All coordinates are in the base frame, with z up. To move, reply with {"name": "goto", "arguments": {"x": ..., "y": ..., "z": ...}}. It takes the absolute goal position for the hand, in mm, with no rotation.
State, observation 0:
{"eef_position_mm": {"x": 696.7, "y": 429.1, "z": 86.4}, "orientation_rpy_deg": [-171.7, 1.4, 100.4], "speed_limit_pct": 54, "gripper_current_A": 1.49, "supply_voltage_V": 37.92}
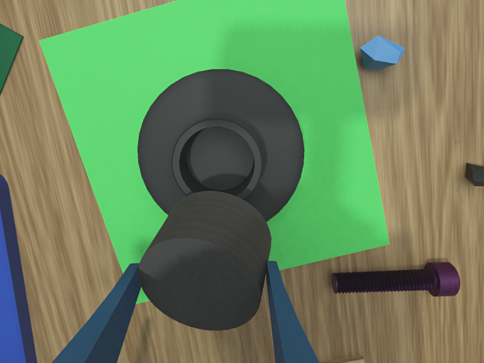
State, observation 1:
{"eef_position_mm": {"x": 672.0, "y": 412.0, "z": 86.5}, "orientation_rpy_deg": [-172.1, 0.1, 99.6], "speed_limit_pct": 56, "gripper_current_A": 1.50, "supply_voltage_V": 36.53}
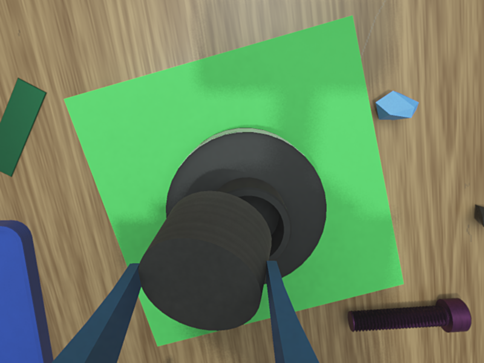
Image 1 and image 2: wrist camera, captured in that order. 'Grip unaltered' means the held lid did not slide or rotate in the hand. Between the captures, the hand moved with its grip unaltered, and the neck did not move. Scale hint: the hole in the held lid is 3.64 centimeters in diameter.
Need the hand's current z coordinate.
86.5
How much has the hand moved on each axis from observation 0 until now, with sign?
{"x": -24.7, "y": -17.1, "z": 0.1}
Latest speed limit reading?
56%
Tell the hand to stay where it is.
{"name": "goto", "arguments": {"x": 672.0, "y": 412.0, "z": 86.5}}
